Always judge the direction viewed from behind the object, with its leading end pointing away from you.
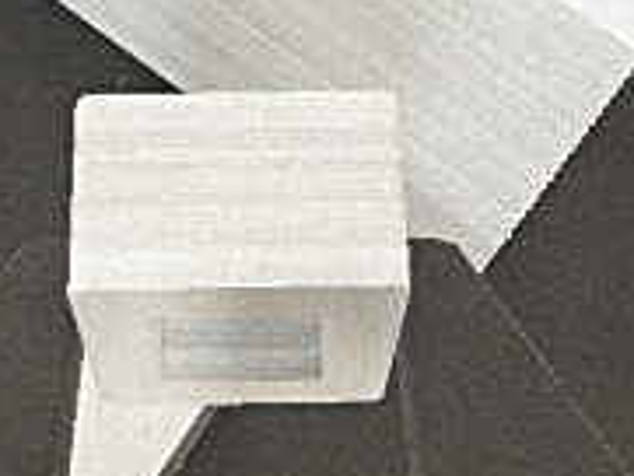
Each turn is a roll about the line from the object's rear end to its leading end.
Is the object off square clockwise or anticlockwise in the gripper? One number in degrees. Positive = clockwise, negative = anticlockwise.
-1
